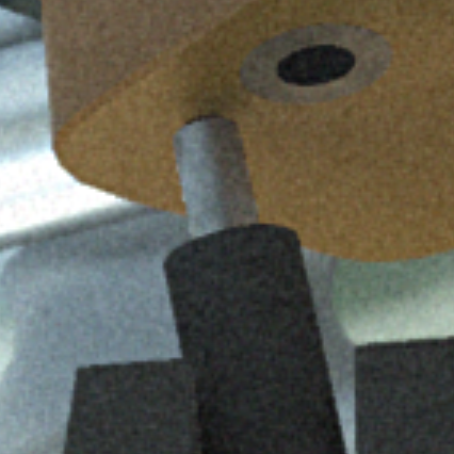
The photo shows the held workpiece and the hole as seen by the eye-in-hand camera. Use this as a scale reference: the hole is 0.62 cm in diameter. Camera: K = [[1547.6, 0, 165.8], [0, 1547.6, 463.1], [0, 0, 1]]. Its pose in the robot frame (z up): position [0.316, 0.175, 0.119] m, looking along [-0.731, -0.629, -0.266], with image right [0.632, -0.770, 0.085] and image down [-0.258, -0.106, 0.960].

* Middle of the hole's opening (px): (315, 65)
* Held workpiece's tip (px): (203, 125)
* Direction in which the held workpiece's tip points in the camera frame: [-0.19, -0.96, 0.22]
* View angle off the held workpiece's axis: 66°
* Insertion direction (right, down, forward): [-0.09, -0.96, 0.27]
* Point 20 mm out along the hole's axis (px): (345, 306)
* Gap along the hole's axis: 2 mm
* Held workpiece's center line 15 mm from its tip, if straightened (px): (221, 299)
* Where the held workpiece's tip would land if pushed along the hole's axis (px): (201, 105)
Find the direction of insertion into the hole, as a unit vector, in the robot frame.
[0.00, 0.00, -1.00]
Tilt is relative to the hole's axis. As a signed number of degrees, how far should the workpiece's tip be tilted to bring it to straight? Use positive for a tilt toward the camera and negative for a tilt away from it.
-3°
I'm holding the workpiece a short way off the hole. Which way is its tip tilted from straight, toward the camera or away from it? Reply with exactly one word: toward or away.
toward
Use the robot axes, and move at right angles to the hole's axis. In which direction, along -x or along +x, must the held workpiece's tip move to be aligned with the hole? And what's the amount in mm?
9 mm +x
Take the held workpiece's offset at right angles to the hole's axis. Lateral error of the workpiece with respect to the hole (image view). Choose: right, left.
Left
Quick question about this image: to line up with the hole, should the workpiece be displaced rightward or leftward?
It should be displaced rightward.
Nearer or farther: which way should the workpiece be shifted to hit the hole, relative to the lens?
Nearer
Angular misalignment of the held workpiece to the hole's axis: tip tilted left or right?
Left
